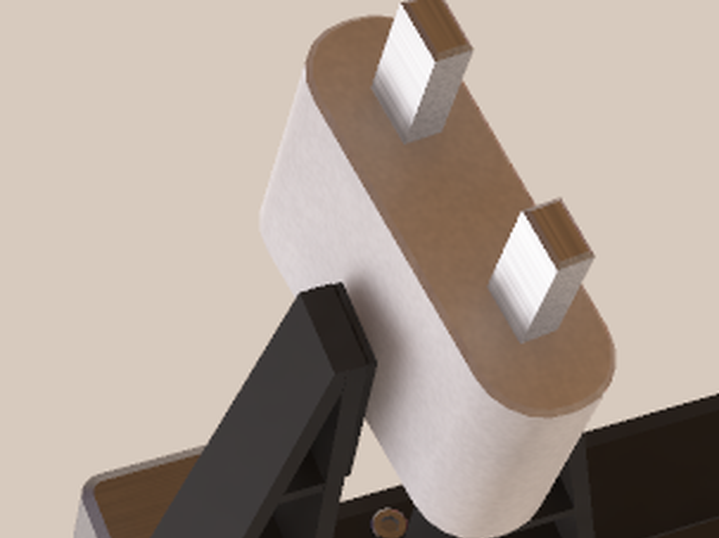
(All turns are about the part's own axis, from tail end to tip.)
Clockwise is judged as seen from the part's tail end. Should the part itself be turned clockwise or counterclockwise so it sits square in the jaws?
Counterclockwise

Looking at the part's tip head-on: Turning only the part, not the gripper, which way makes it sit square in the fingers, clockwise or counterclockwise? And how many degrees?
7 deg clockwise

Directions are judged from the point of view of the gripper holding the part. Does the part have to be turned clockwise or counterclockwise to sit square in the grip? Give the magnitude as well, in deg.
7 deg counterclockwise

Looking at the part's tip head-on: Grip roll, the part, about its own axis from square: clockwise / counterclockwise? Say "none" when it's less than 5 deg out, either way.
Counterclockwise
